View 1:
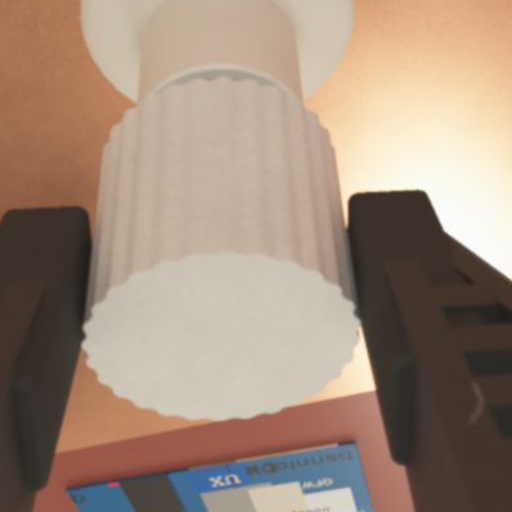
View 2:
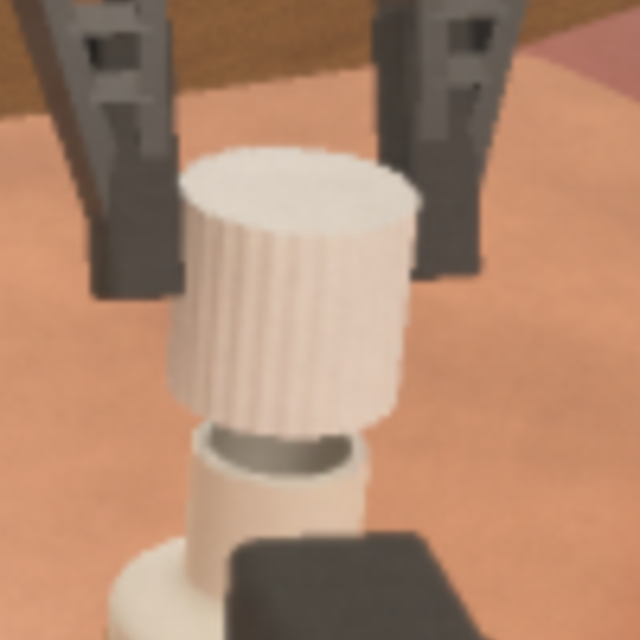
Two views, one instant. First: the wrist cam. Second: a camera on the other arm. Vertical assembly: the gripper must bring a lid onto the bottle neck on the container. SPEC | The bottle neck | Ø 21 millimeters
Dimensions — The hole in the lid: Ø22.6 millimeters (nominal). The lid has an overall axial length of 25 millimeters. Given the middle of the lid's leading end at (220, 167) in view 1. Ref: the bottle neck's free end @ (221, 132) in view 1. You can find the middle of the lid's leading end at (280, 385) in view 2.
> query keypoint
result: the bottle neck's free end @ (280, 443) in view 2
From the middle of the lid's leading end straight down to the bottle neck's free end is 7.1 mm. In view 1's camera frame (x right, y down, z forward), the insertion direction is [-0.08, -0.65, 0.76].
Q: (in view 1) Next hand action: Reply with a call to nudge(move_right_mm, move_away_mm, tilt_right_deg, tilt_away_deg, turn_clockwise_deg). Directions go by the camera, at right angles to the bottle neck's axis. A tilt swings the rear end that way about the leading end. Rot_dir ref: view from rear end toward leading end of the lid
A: nudge(0.2, 1.0, 0, 0, 0)
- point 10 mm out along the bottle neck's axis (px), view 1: (222, 191)
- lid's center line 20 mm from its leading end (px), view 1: (222, 304)
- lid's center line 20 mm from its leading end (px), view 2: (294, 228)
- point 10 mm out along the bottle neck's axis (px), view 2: (286, 366)
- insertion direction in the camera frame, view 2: [-0.03, 0.91, 0.42]
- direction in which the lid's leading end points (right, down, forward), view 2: [-0.03, 0.91, 0.42]
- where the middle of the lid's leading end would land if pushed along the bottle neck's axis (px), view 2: (276, 439)
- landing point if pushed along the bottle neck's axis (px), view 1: (219, 126)
